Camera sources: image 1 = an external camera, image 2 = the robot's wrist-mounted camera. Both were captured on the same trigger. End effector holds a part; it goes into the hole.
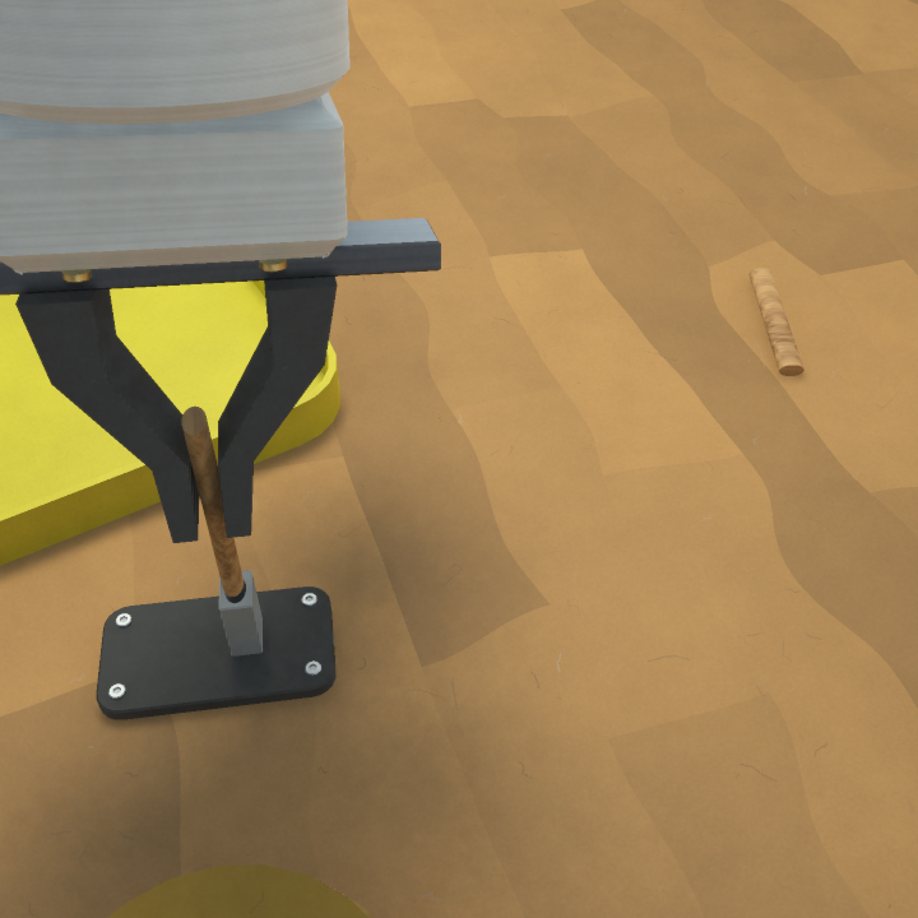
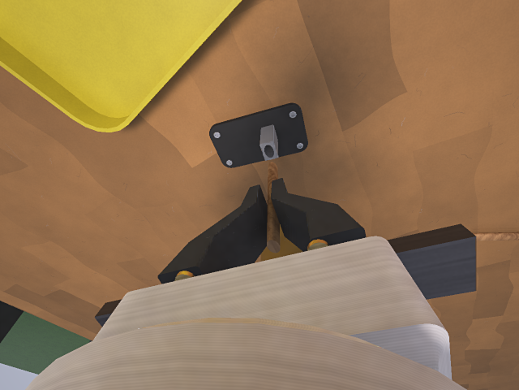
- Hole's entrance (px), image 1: (235, 589)
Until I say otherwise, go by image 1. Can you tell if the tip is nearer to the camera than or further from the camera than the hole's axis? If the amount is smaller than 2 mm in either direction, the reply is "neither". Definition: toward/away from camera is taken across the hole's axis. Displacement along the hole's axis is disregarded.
Nearer
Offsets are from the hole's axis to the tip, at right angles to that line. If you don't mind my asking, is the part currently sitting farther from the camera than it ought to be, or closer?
closer
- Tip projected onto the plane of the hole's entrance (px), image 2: (272, 158)
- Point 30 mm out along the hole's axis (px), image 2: (268, 184)
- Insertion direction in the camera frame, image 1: [-0.01, 0.69, 0.72]
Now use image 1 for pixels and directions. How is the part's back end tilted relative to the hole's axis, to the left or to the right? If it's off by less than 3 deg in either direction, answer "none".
none
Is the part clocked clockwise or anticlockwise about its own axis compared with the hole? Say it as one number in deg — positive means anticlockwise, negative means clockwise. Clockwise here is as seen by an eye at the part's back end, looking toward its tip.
3
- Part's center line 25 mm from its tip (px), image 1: (216, 513)
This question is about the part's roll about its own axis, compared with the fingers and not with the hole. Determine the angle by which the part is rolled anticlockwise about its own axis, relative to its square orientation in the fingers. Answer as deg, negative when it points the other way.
0
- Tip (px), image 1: (232, 582)
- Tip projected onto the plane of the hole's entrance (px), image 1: (238, 606)
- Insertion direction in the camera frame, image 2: [0.04, -0.66, 0.75]
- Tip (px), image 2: (272, 167)
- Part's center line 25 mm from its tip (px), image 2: (273, 198)
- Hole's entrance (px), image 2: (269, 151)
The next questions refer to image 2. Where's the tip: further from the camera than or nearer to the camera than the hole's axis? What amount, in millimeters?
4.8 mm further
